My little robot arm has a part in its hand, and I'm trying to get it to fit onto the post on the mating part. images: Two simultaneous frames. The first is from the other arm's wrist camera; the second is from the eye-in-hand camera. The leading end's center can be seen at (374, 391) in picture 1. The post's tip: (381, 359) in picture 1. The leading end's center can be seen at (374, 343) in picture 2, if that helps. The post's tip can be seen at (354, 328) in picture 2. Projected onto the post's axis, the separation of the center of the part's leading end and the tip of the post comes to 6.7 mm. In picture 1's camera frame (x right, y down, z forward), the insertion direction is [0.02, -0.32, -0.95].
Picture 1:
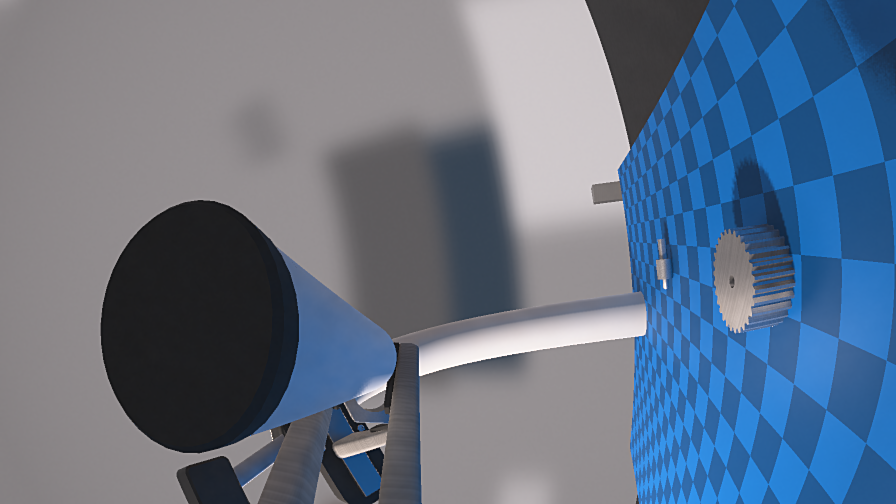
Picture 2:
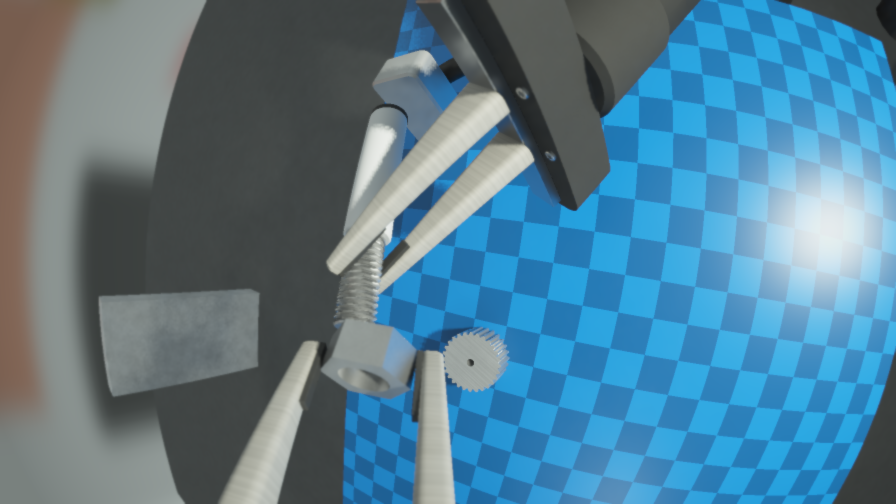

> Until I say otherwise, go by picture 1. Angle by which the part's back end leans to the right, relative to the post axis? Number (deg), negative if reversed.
-19

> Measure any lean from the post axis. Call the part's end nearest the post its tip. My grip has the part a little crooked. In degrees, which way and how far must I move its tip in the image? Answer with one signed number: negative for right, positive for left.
19°

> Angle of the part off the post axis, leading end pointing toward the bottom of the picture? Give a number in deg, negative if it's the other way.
-2

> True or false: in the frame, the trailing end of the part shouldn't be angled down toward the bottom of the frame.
True

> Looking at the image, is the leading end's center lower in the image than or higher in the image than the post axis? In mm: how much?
lower, 13.2 mm

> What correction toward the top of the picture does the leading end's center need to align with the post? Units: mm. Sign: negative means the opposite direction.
13.2

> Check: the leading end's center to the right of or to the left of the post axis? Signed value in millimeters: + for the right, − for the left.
-3.5

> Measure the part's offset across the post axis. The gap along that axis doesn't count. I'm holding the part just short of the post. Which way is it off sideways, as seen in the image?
Left.
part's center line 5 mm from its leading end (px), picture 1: (372, 391)
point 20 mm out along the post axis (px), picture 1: (388, 360)
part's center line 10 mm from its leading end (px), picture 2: (366, 370)
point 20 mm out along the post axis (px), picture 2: (348, 383)
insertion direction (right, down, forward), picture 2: [0.04, -0.89, 0.46]
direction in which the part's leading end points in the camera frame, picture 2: [0.15, -0.70, 0.70]
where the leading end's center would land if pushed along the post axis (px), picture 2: (376, 323)
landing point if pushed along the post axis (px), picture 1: (371, 393)

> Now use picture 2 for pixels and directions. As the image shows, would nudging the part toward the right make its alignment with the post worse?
Yes
